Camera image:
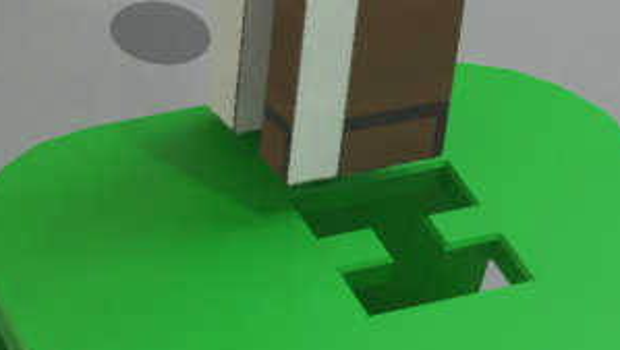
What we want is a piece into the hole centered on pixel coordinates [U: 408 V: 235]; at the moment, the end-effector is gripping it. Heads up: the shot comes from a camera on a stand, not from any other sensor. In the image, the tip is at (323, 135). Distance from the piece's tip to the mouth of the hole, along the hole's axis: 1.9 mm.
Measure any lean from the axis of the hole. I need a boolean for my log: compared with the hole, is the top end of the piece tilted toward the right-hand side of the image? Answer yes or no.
no
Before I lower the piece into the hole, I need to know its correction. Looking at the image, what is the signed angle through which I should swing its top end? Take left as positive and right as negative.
-6°
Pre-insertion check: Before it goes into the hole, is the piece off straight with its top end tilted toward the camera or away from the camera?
Its top end is tilted 12° away from the camera.
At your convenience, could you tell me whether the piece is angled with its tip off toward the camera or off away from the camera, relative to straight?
Toward
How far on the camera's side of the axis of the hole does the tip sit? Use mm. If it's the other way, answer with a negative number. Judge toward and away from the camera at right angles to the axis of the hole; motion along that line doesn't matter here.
-8.4
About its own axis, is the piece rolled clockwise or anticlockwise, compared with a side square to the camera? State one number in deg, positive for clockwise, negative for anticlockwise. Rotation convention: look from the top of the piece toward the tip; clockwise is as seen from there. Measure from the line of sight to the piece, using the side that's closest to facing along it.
-31
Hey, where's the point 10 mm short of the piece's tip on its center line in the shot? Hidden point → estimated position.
(335, 32)
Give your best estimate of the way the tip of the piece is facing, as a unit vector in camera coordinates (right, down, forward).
[-0.01, 0.81, 0.58]
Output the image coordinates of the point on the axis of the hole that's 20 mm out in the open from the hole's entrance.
(459, 55)
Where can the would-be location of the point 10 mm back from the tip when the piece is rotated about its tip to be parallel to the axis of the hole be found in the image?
(344, 46)
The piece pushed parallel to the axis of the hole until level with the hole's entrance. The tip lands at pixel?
(319, 151)
